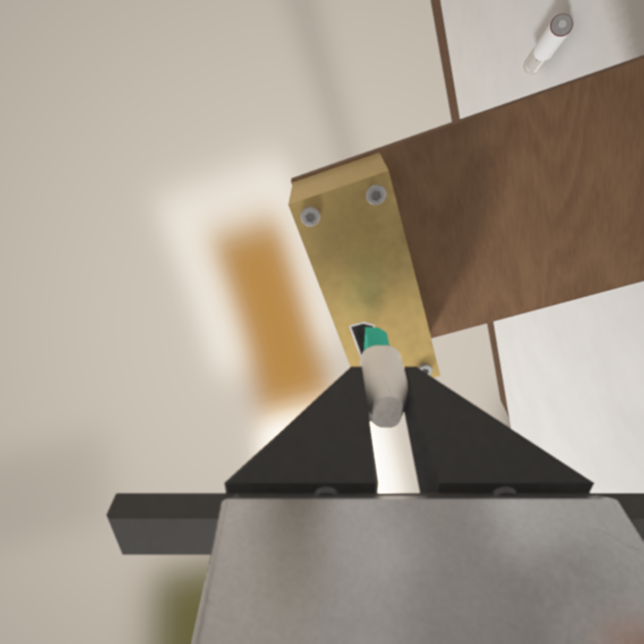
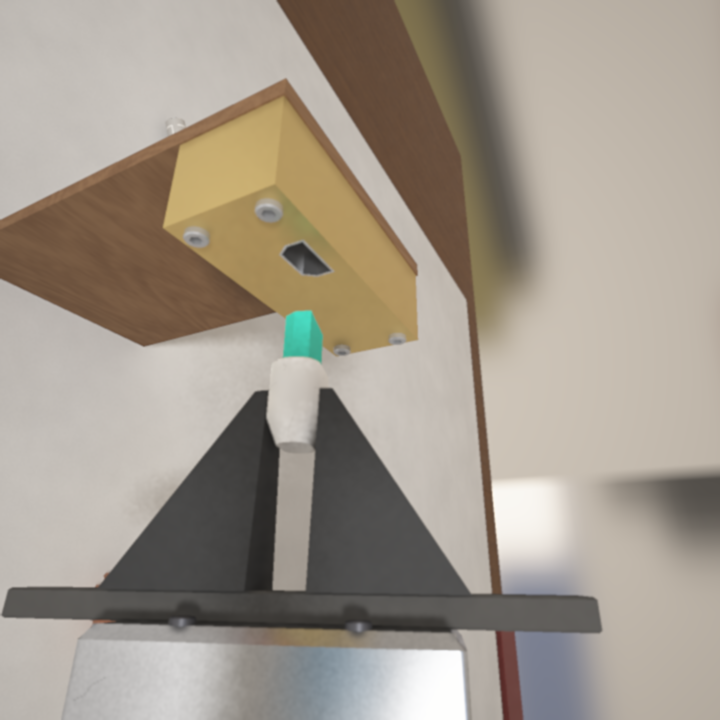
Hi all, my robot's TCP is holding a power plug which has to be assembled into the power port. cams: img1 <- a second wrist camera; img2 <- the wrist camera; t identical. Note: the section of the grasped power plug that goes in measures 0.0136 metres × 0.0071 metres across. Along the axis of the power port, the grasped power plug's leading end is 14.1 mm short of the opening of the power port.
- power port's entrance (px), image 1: (366, 339)
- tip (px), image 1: (375, 343)
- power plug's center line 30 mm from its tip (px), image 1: (385, 405)
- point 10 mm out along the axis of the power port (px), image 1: (368, 355)
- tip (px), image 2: (304, 323)
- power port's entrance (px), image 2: (305, 260)
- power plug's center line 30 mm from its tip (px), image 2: (297, 435)
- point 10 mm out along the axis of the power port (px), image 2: (302, 294)
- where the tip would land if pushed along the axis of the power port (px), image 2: (307, 277)
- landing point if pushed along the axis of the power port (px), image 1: (371, 321)

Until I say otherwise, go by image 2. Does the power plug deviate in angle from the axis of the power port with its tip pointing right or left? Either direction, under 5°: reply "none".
none

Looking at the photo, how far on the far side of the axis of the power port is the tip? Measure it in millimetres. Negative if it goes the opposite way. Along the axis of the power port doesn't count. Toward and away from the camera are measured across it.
7.8

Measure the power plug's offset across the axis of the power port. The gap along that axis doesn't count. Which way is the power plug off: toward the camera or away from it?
Away from the camera, 7.8 mm.

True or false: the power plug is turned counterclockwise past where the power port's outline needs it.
False

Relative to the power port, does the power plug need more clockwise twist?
No.
